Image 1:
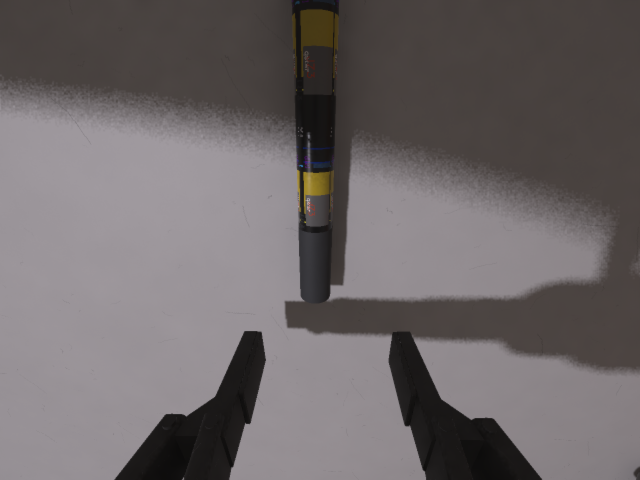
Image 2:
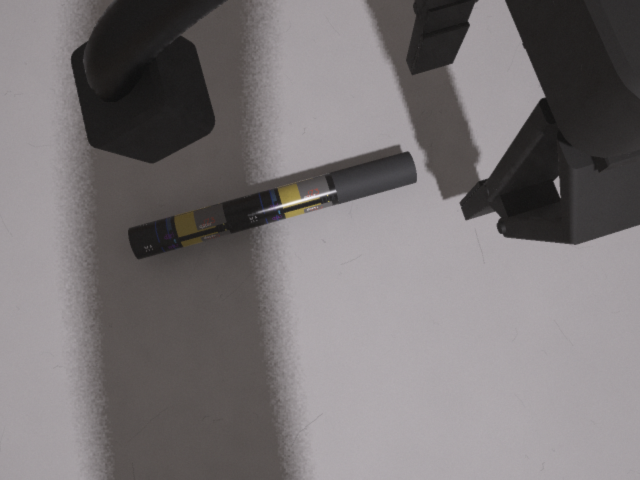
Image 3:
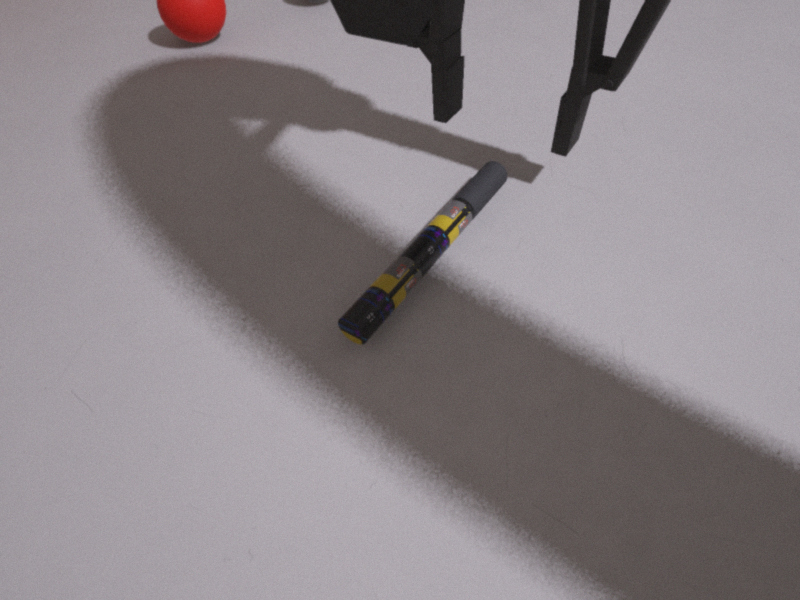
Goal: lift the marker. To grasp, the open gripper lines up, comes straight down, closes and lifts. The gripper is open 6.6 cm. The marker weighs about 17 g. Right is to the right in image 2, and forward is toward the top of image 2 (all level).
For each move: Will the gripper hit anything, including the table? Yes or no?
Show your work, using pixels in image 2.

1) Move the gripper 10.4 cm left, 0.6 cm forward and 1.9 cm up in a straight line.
Path of the gripper's tip: (455, 131) to (230, 102)
Height above the table: 2.4 cm to 4.3 cm
Nothing is in the way.
Answer: No
